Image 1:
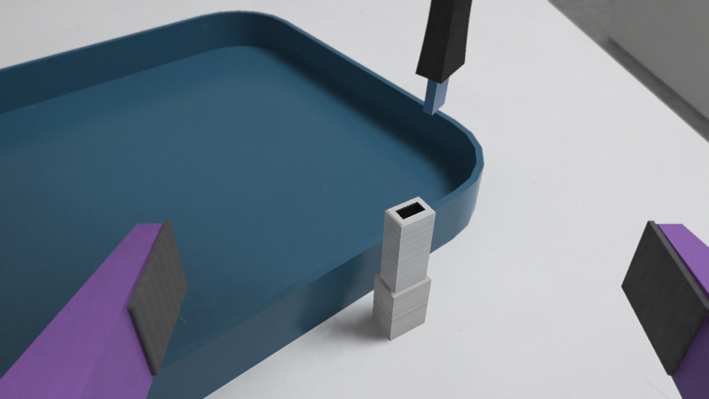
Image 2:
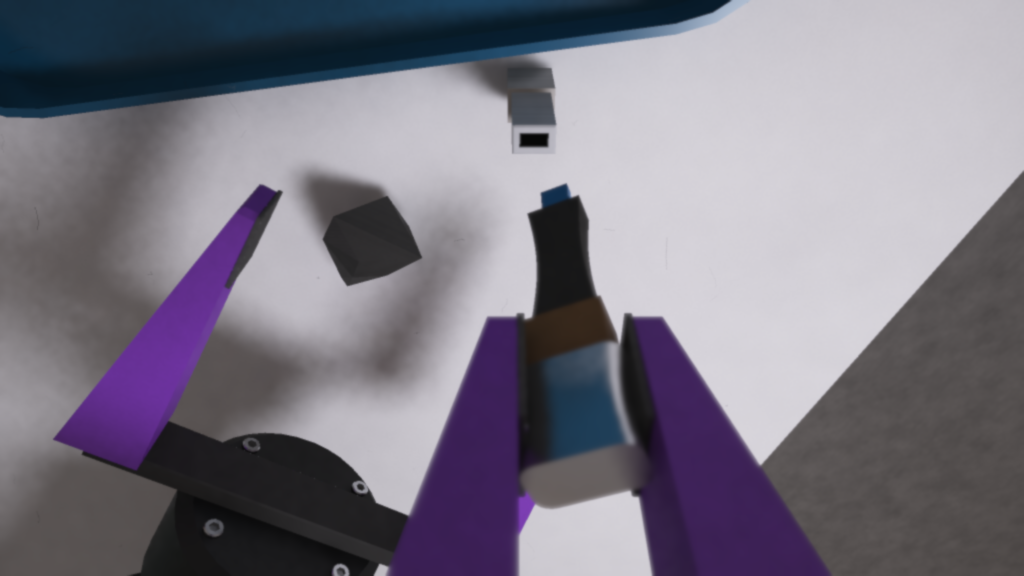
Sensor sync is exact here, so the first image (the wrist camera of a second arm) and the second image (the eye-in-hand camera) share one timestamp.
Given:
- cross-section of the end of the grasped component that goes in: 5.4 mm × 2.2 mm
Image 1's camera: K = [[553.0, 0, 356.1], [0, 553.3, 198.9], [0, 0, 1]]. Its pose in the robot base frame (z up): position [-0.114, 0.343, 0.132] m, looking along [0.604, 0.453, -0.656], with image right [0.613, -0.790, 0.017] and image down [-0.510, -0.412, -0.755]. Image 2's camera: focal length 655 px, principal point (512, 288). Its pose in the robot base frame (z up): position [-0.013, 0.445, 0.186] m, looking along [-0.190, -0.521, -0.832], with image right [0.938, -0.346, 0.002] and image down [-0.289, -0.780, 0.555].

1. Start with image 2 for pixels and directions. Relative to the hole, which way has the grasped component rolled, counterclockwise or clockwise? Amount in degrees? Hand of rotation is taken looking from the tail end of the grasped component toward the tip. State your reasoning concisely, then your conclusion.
Across its tip, its midline runs from (542, 196) to (568, 187)
Matched to the hole, that would run from (541, 192) to (569, 192)
So it's rolled about 23° counterclockwise
=> Counterclockwise, 23°

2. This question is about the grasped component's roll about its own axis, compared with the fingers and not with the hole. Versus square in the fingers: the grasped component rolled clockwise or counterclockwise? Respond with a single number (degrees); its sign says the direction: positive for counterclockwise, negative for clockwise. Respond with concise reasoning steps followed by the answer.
Across its tip, its midline runs from (542, 196) to (568, 187)
Square in the fingers, that would run from (541, 192) to (569, 192)
So it's rolled about 23° counterclockwise
=> 23

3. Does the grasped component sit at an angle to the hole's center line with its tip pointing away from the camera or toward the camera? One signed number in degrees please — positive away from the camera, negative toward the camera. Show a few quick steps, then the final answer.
If it were straight, the grasped component would be seen about 26° from end-on
It's seen about 29° from end-on
Its tail end leans 29 - 26 = 3° away from the camera, so its tip points toward the camera
=> -3

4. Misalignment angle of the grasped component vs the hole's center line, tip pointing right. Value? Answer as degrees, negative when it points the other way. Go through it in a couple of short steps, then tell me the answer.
Tip at (555, 192)
50 mm back along its center line: (575, 375)
If it were straight, that would be at (577, 359)
The difference has a component of 3.6 px left
At about 7.67 px/mm, that's 3.6 / 7.67 = 0.5 mm
Its tail end leans asin(0.5 / 50) = 1° that way, so its tip points right
=> 1

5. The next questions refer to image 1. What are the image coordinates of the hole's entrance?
(410, 210)

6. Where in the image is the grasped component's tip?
(433, 107)

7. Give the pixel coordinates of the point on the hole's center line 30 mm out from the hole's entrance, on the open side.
(422, 101)

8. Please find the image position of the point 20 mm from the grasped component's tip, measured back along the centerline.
(449, 17)

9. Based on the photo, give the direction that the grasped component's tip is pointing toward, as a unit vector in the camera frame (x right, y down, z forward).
[-0.05, 0.72, 0.69]

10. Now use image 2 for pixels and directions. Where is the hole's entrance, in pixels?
(533, 140)

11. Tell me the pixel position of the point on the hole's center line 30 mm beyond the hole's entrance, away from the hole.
(538, 198)

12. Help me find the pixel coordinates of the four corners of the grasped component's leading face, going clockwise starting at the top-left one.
(540, 192), (566, 182), (570, 191), (544, 201)

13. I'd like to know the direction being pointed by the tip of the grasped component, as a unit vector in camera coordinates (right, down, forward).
[0.00, -0.60, 0.80]

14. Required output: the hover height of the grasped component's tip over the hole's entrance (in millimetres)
27.4 mm

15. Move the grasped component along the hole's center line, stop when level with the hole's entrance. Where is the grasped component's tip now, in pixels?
(548, 140)

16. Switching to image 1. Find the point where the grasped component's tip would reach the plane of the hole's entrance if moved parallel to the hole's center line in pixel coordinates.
(421, 205)
